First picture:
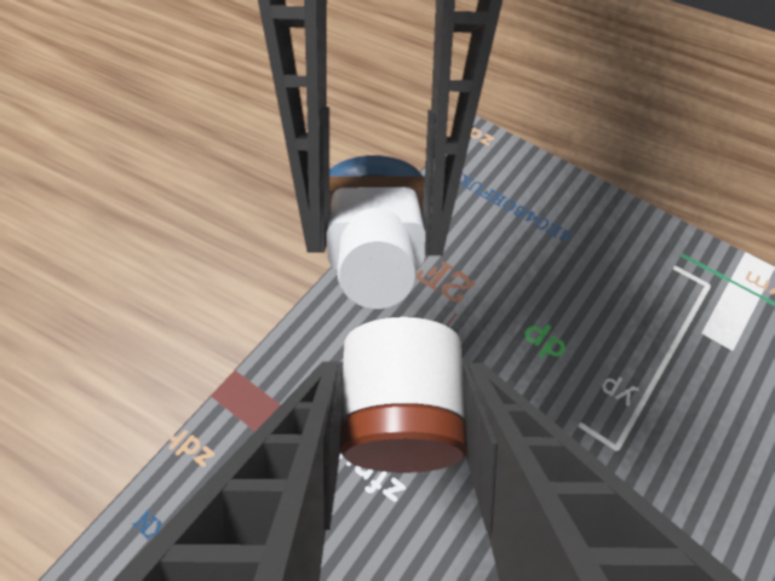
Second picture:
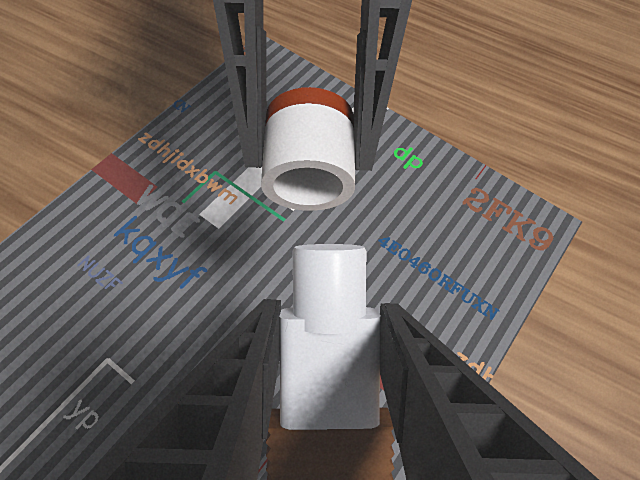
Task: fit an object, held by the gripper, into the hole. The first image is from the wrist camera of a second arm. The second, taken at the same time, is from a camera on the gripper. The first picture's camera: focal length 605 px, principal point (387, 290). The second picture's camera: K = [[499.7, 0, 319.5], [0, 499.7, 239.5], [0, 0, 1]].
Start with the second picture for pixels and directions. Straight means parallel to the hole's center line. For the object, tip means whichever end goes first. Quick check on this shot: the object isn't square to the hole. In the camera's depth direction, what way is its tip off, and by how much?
Toward the camera, 31°
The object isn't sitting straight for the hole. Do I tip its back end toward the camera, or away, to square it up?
Toward
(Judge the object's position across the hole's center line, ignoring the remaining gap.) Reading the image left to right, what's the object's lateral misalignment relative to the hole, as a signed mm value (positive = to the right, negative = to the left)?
+6 mm
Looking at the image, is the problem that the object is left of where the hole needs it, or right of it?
It's right of it.
